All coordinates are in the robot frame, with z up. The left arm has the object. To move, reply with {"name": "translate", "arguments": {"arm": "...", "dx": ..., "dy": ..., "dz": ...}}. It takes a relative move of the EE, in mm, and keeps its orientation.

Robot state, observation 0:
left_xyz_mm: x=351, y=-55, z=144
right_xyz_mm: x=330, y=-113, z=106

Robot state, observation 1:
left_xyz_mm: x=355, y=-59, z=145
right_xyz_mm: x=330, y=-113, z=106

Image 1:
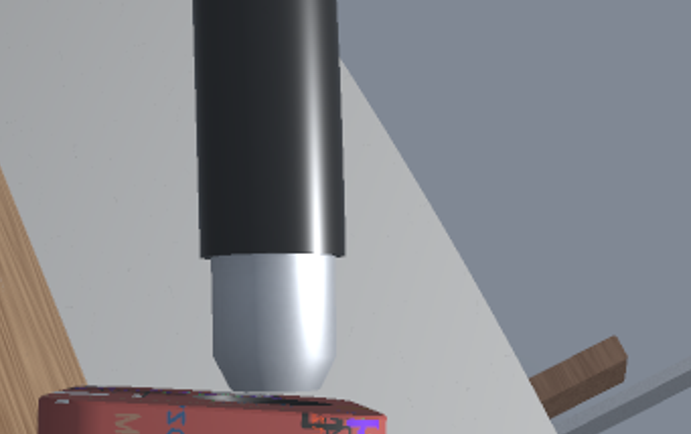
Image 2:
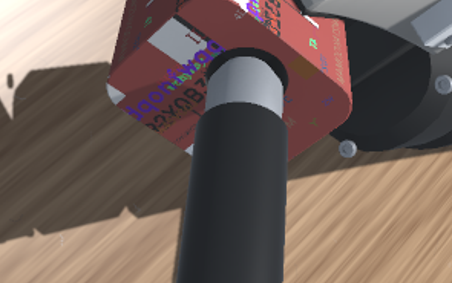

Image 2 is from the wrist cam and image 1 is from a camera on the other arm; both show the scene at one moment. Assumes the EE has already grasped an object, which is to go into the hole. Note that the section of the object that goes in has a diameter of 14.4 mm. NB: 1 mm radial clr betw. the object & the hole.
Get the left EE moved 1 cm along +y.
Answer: {"name": "translate", "arguments": {"arm": "left", "dx": 0, "dy": 10, "dz": 0}}
